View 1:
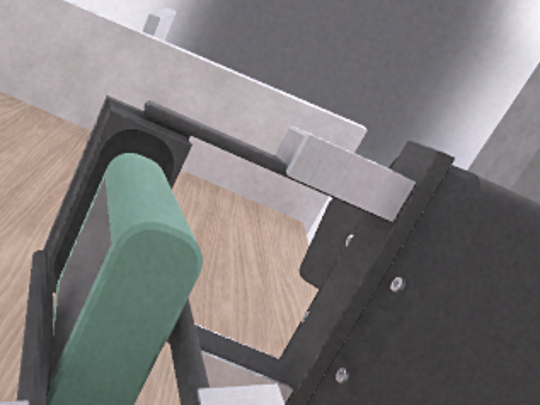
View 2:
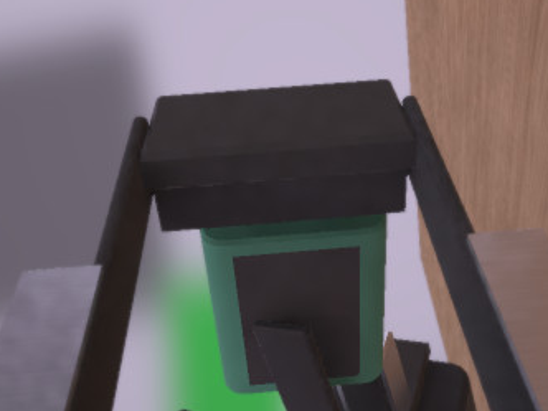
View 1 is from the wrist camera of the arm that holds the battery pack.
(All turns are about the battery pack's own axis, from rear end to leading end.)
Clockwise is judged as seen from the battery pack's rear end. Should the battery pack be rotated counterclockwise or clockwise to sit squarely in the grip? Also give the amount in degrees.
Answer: Counterclockwise, 26°

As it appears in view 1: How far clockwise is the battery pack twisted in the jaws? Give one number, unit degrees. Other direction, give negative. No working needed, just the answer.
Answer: +26

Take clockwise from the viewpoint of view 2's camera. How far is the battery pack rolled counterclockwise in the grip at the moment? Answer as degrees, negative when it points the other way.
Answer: +26

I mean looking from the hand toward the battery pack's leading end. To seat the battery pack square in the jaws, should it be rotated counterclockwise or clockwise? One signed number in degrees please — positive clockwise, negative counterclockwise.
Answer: -26
